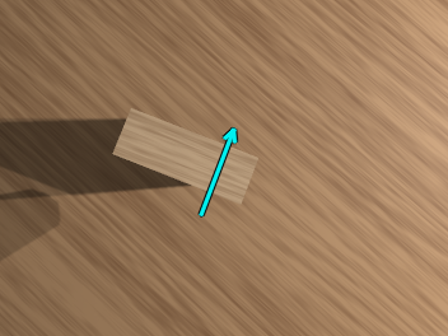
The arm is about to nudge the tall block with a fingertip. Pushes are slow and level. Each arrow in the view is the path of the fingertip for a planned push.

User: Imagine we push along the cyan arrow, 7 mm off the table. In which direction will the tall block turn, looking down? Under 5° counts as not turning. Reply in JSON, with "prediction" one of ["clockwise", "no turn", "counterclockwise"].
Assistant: {"prediction": "counterclockwise"}
